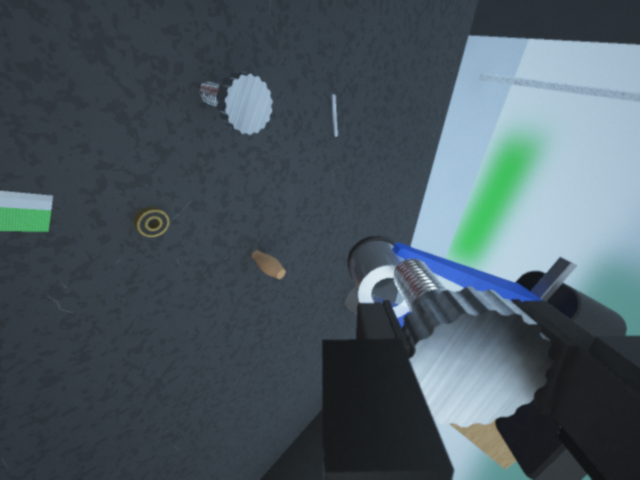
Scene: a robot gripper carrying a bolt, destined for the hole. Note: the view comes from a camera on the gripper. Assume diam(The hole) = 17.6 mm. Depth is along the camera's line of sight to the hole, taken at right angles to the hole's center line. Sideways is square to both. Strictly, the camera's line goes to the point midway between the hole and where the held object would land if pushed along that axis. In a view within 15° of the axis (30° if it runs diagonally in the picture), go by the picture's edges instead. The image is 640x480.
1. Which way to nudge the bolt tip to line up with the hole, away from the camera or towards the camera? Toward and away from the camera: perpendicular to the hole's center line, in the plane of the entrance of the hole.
away
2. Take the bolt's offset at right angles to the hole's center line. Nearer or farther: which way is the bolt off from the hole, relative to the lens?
Nearer
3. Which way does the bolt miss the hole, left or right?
right
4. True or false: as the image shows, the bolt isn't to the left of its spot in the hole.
True
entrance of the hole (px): (388, 293)
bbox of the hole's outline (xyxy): [371, 277, 406, 308]
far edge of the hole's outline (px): (396, 306)
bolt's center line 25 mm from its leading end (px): (431, 305)
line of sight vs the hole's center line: 33°
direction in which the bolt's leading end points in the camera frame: [-0.02, -0.33, 0.94]
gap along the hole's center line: 8 mm
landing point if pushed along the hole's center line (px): (405, 265)
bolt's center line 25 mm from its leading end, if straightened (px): (431, 305)
